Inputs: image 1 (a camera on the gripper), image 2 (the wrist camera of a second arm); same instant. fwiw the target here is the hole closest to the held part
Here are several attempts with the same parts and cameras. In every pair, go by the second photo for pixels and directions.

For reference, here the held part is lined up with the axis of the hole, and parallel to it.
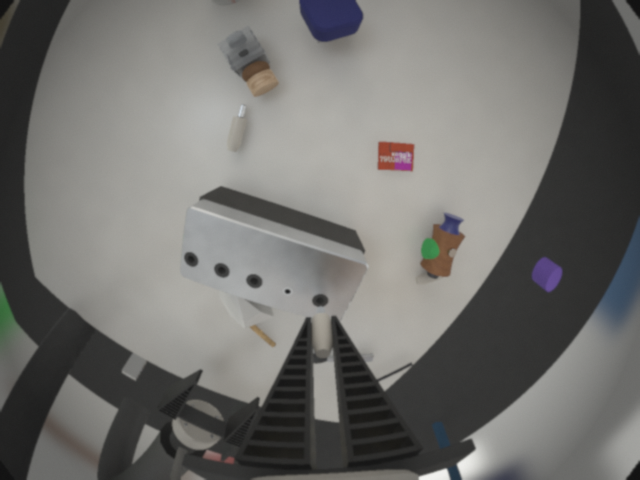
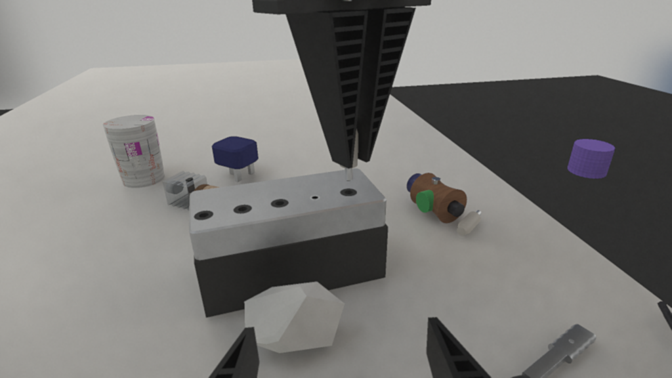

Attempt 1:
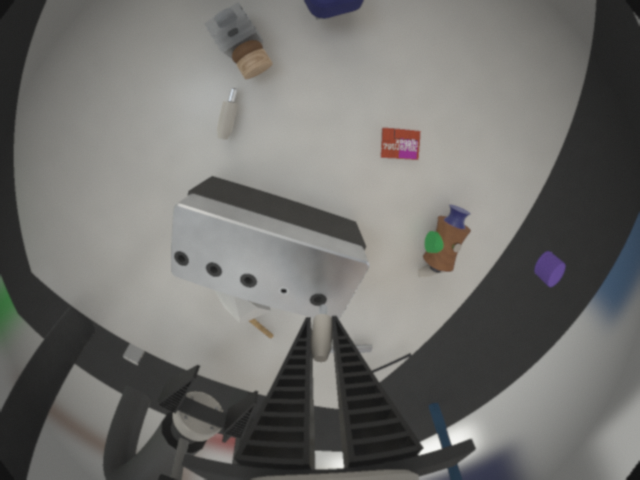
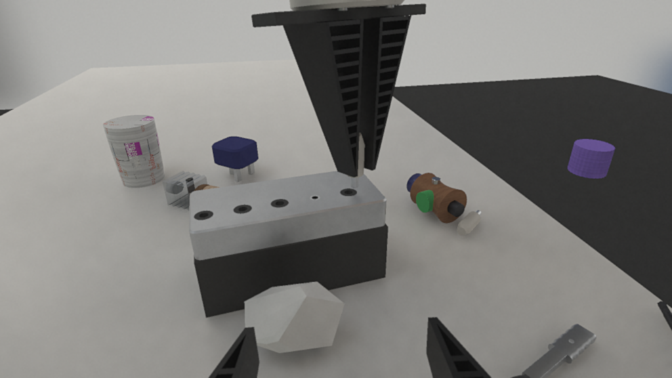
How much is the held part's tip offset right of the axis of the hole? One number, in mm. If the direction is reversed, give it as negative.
4.0
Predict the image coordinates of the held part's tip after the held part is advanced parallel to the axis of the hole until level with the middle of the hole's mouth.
(354, 192)
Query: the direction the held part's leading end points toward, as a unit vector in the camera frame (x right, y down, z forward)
[0.01, 0.82, 0.57]
